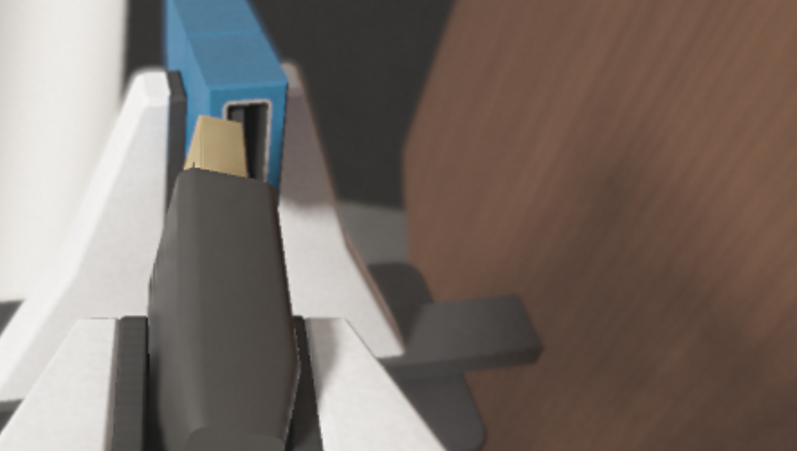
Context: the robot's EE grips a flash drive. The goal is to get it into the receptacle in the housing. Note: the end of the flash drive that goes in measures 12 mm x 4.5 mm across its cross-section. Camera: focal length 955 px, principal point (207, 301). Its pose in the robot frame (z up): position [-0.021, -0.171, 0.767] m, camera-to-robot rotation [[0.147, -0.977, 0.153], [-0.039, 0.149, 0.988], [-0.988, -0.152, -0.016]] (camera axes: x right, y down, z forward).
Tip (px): (206, 167)
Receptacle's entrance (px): (245, 151)
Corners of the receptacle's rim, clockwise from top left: (226, 104), (268, 101), (262, 194), (223, 198)
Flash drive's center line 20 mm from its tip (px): (212, 293)
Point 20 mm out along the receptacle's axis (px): (287, 255)
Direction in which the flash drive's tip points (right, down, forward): [-0.02, -0.65, 0.76]
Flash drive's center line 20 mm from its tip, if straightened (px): (247, 288)
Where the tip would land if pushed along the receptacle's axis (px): (190, 121)
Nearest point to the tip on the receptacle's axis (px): (264, 198)

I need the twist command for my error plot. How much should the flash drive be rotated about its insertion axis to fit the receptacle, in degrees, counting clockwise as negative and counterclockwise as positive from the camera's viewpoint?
13°

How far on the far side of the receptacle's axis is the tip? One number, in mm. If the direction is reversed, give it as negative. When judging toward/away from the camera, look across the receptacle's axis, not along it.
-6

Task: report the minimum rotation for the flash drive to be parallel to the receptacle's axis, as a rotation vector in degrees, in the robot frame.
[6, -7, 2]

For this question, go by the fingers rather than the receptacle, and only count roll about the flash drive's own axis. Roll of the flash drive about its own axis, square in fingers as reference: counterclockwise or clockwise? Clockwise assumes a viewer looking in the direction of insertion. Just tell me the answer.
Clockwise

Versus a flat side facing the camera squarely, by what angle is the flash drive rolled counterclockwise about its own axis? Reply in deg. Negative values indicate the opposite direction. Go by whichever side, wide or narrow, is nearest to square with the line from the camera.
-16

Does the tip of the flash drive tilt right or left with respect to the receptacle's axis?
Right

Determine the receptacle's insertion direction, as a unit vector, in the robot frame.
[0.70, 0.66, 0.26]

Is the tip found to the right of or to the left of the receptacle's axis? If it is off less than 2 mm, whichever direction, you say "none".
Left

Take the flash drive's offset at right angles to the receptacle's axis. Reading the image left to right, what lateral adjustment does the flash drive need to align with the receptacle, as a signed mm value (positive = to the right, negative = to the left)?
+5 mm
